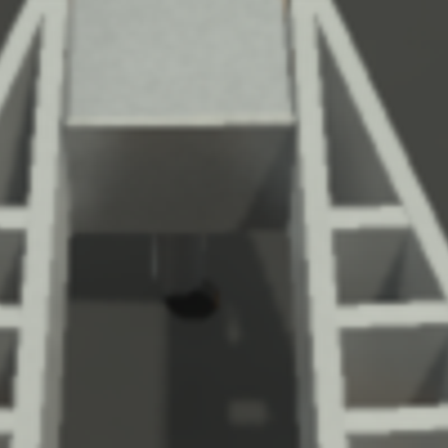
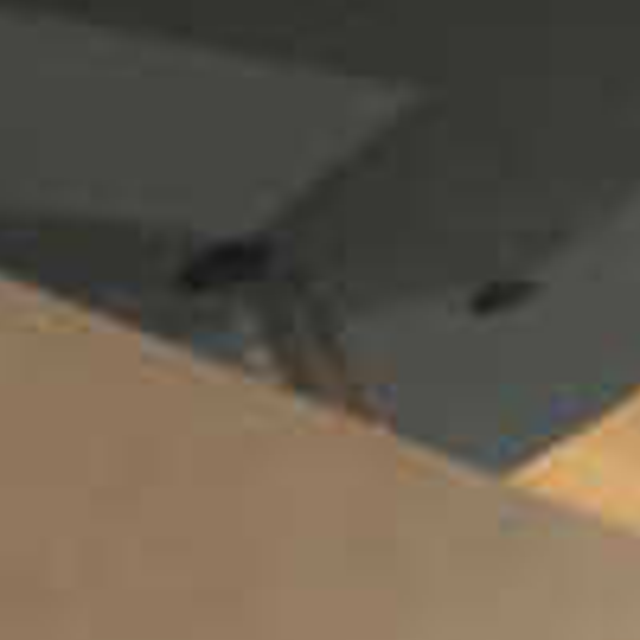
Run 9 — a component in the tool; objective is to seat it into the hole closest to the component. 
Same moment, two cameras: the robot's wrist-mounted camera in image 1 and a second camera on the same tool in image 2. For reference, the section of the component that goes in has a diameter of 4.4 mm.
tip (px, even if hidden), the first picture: (178, 276)
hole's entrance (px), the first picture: (192, 298)
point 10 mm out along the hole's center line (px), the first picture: (204, 239)
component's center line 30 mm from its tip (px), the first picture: (178, 72)
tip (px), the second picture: (270, 291)
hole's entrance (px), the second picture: (224, 266)
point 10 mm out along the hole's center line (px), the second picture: (290, 458)
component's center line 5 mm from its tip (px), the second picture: (310, 381)
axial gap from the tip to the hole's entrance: 2 mm
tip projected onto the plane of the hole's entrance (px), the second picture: (257, 253)
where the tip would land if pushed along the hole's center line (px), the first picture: (176, 287)
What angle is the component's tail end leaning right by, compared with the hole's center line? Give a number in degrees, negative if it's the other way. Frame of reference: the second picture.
4
